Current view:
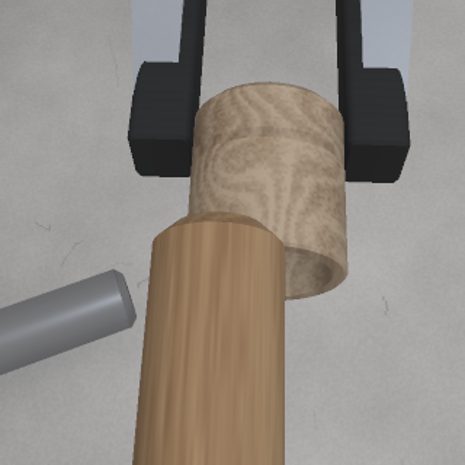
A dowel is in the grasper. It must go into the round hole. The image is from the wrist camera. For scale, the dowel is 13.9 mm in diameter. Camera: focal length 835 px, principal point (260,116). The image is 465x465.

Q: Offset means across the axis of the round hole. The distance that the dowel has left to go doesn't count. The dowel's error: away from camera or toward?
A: Toward the camera.
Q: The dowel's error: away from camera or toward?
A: Toward the camera.
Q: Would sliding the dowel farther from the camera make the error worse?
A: No
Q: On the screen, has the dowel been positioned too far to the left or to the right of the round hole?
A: It has been positioned too far to the left.
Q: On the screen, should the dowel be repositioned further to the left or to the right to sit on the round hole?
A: It should be repositioned further to the right.
